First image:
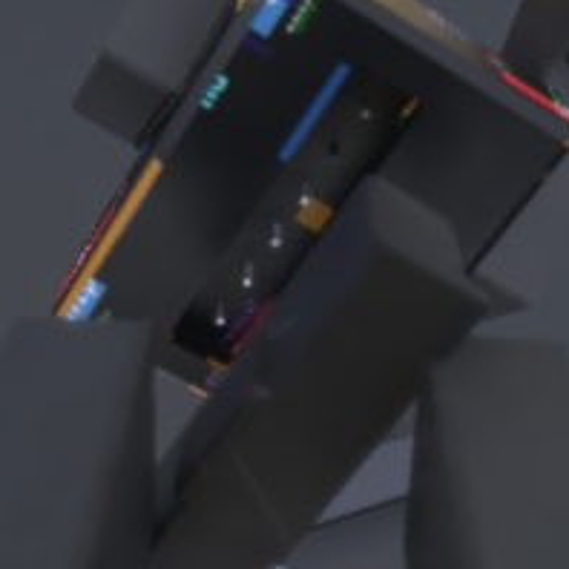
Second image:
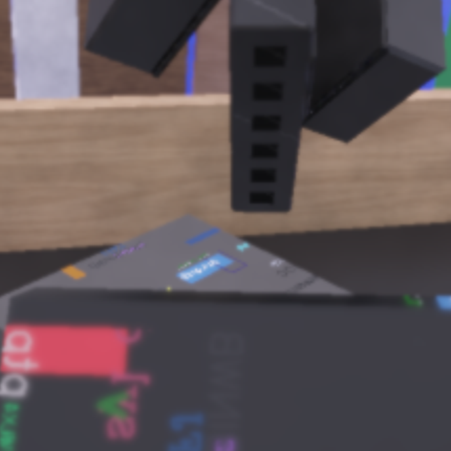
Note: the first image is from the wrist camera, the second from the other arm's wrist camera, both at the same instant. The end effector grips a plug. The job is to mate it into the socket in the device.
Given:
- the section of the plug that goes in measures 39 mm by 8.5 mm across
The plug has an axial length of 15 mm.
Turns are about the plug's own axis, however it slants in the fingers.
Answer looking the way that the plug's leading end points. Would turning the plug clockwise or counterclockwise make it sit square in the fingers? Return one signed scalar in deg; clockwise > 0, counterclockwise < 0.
-30.2
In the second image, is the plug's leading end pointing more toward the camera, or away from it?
toward
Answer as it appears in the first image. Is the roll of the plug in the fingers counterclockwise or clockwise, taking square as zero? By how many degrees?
clockwise, 30.2°
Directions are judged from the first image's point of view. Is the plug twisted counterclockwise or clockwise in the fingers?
clockwise
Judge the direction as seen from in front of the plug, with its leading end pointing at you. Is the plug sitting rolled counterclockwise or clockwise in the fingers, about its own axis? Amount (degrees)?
counterclockwise, 30.2°
